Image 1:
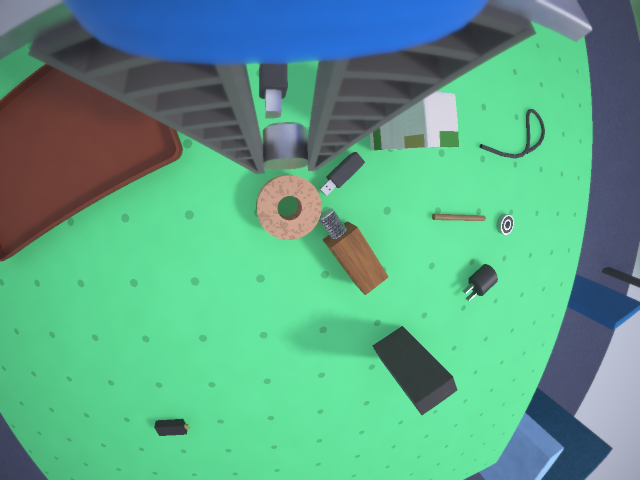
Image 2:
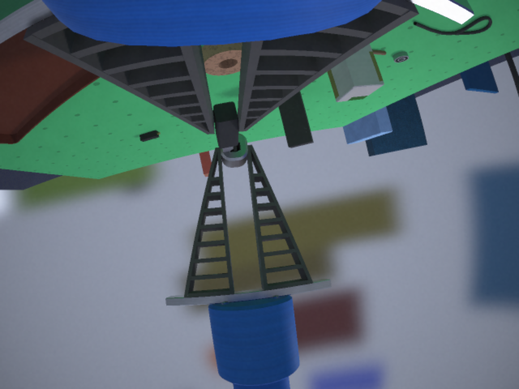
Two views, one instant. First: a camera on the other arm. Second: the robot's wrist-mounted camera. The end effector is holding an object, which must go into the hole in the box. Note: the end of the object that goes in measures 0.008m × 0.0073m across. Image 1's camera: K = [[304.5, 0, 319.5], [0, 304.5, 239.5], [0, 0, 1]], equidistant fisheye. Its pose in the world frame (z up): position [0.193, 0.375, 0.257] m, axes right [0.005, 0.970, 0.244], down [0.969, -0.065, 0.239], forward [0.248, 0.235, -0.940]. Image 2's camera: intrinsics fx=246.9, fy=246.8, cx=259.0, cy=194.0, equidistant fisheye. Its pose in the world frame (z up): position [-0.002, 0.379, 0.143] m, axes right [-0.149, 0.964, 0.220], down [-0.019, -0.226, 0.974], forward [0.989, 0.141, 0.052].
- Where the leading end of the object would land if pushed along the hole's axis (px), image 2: [227, 149]
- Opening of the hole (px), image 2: [235, 146]

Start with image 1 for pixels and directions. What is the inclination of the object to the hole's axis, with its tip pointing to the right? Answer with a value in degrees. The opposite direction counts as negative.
0
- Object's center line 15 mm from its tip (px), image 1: [272, 87]

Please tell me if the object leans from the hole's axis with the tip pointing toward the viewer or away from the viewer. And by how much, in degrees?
2 deg toward

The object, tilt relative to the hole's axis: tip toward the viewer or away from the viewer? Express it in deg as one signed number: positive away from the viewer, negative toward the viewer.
-2
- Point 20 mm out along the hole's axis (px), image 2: [235, 134]
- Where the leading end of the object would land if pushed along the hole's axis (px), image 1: [273, 128]
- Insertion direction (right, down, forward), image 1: [0.06, 1.00, 0.02]
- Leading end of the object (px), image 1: [273, 115]
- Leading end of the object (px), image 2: [227, 146]

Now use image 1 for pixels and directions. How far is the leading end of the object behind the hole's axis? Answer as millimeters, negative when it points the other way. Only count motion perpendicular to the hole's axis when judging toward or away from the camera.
-2
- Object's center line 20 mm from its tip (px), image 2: [226, 132]
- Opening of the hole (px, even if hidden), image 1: [286, 128]
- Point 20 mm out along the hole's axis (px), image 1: [284, 91]

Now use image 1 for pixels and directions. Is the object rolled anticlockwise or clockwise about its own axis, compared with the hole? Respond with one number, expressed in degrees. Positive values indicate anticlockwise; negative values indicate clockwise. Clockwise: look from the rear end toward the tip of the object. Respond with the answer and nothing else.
8

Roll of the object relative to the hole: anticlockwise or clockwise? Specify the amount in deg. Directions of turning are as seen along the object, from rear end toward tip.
8 deg anticlockwise

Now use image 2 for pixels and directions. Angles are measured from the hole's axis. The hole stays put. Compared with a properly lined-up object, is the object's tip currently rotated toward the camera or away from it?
The tip is rotated 2° toward the camera.

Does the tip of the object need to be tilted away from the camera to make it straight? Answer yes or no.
yes
